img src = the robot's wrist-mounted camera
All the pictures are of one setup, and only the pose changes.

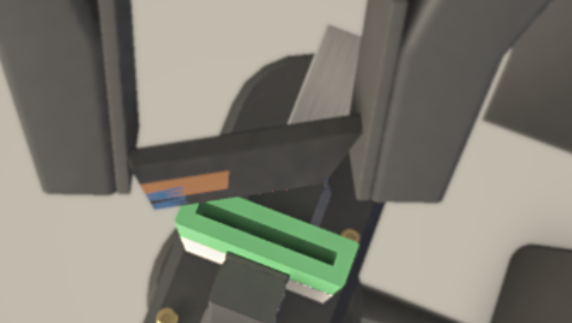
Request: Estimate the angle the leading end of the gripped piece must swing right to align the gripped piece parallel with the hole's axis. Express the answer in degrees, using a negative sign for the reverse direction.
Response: +1

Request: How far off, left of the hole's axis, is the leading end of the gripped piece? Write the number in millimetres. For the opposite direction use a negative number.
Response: +4.6

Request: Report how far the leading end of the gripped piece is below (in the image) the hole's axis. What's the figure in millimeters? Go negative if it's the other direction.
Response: -2.5

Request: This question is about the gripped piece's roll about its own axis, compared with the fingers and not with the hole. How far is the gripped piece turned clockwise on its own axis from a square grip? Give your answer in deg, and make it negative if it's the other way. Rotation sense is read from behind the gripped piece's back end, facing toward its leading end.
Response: -10
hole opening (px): (266, 232)
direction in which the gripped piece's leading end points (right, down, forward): [-0.03, 0.10, 0.99]

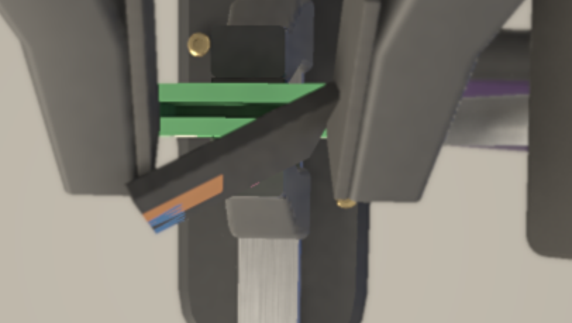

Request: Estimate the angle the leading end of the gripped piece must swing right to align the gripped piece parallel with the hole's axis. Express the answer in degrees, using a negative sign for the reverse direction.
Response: +8

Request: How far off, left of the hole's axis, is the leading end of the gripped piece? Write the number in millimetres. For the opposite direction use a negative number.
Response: +0.1

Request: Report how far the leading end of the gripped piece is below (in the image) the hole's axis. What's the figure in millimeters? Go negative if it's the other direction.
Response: +11.3

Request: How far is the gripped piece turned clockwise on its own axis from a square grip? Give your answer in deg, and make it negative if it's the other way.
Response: -28
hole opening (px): (239, 110)
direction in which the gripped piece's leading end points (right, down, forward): [-0.03, 0.10, 0.99]

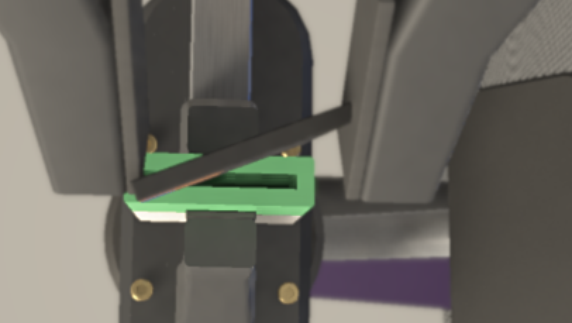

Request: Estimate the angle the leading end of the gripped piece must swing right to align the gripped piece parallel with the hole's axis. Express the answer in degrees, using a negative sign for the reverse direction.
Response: +3

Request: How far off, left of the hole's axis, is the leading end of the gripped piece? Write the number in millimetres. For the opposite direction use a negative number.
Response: +0.1

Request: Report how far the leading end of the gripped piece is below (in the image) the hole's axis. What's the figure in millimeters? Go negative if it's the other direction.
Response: +0.1

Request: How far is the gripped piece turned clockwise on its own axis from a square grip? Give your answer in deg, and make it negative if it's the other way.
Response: -21
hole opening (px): (219, 179)
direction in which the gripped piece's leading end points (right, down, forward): [-0.10, -0.03, 0.99]

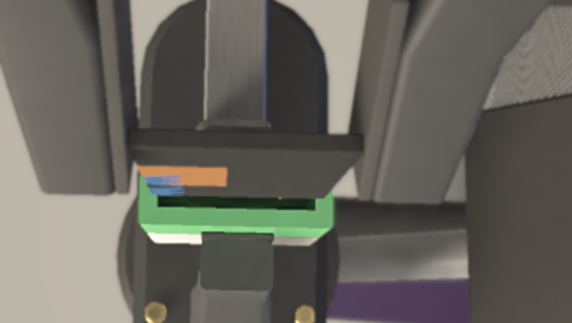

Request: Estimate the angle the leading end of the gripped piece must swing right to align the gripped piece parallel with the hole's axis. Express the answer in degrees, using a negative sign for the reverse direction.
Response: 0

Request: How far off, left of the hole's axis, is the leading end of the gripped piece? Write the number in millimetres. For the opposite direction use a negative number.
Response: 0.0

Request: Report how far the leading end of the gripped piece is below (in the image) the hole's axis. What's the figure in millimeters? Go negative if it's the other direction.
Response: 0.0

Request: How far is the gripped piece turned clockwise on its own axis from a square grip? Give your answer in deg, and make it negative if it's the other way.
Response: 0
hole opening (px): (236, 201)
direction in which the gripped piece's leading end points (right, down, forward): [-0.03, 0.10, 0.99]

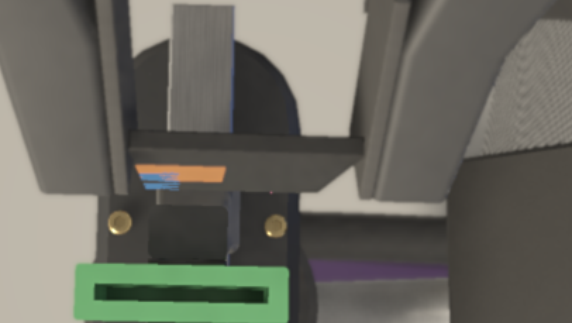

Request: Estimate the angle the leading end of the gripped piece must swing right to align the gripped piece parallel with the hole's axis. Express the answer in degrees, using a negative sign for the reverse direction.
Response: +2

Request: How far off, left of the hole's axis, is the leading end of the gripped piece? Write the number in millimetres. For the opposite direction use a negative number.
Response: -7.0

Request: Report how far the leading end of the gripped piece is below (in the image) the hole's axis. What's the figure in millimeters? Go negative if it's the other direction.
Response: -15.3

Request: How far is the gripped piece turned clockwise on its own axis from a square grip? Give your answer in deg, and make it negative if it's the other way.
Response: 0
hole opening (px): (181, 293)
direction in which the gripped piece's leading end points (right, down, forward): [-0.06, 0.06, 1.00]

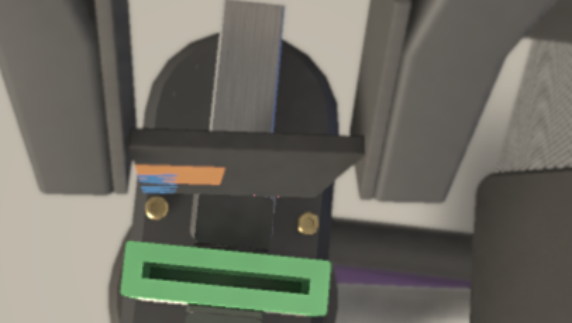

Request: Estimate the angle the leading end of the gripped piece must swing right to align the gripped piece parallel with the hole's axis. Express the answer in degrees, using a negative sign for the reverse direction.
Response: +3

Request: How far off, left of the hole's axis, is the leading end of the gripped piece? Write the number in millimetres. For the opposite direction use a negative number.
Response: -0.4

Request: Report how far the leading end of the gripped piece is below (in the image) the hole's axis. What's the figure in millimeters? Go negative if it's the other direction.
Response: -12.4

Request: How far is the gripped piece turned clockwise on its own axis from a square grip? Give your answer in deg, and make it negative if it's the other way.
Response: 0
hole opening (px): (226, 278)
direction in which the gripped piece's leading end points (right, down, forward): [-0.08, 0.09, 0.99]

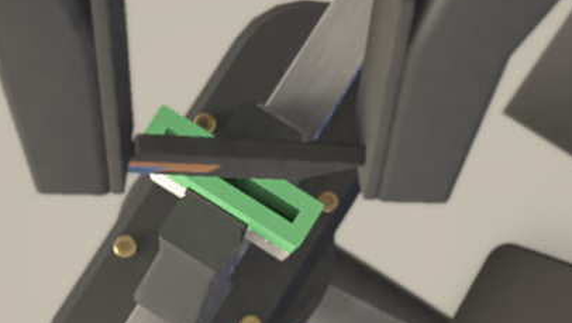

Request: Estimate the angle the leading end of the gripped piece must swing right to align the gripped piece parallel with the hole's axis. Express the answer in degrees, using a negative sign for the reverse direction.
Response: +9

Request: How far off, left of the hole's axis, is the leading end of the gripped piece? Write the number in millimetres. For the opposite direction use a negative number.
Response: +2.8

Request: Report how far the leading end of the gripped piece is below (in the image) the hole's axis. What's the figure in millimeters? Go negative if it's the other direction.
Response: +1.3

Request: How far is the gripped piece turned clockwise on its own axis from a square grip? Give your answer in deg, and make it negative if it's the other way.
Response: 0
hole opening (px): (229, 175)
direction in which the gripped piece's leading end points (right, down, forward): [-0.18, -0.02, 0.98]

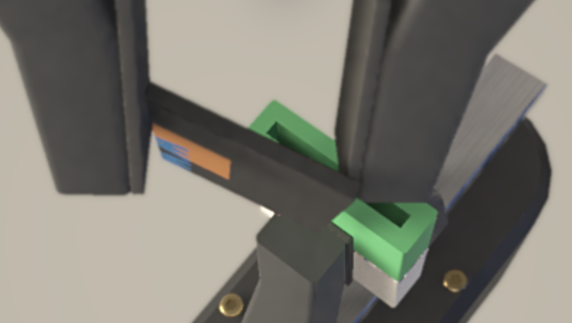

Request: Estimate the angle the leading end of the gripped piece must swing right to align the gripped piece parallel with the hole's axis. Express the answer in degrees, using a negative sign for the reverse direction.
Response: +7

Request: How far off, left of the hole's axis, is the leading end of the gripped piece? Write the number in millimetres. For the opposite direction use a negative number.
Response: +13.4

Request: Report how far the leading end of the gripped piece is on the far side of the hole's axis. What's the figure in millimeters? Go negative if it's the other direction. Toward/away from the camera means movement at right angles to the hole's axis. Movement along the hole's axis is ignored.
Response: -1.3

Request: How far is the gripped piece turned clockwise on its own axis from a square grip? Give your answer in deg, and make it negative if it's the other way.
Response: +25
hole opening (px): (336, 173)
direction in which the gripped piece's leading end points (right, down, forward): [-0.03, 0.10, 0.99]
